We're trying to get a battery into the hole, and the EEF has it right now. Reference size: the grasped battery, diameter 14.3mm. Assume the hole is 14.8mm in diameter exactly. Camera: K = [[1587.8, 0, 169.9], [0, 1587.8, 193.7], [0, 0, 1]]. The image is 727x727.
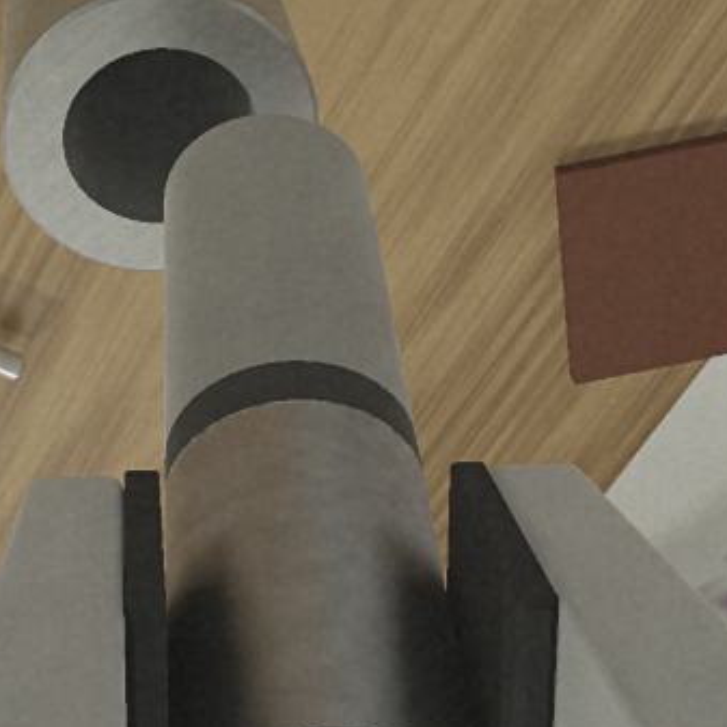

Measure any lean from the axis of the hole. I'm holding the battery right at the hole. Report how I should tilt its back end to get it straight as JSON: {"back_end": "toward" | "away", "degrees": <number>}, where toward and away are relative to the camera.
{"back_end": "toward", "degrees": 4}

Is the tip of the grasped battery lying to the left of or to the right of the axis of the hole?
Right

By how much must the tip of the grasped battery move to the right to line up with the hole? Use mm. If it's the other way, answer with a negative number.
-6.5

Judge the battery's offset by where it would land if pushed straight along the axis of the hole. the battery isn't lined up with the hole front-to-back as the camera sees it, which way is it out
back, away from the camera

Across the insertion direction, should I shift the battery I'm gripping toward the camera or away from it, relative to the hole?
I should shift it toward the camera.

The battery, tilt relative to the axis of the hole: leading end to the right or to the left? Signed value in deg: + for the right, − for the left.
+5

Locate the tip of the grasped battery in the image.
(265, 198)

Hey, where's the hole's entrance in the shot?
(161, 138)

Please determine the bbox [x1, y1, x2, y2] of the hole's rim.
[63, 48, 258, 222]

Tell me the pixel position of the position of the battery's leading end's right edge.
(367, 181)

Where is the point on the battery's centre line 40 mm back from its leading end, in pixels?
(309, 655)

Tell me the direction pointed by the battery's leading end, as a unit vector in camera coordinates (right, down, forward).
[0.00, -0.56, 0.83]

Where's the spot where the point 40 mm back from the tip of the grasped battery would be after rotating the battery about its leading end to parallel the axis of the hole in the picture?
(377, 604)

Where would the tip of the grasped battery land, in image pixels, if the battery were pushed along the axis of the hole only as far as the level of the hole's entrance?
(249, 136)

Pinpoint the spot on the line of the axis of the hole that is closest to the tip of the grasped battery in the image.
(171, 199)
